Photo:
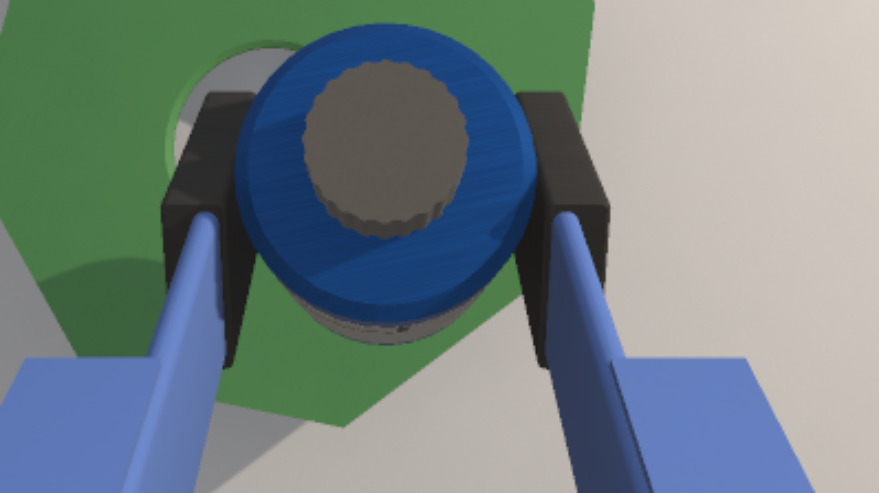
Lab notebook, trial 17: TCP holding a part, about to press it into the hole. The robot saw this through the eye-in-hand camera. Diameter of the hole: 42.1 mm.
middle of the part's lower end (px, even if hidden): (385, 227)
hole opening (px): (264, 141)
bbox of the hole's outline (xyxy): [171, 47, 359, 239]
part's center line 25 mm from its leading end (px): (385, 202)
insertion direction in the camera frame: [0.12, 0.26, 0.96]
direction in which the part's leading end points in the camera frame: [0.00, 0.39, 0.92]
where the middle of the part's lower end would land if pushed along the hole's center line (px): (402, 232)
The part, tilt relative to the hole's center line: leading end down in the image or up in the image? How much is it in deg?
7 deg down
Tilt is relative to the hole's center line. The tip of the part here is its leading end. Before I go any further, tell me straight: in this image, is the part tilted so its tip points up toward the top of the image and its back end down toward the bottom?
No
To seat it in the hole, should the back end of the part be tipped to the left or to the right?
left
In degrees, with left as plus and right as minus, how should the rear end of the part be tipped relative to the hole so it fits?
+7°
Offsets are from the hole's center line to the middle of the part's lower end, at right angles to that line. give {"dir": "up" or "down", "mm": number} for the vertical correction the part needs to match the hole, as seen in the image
{"dir": "up", "mm": 19}
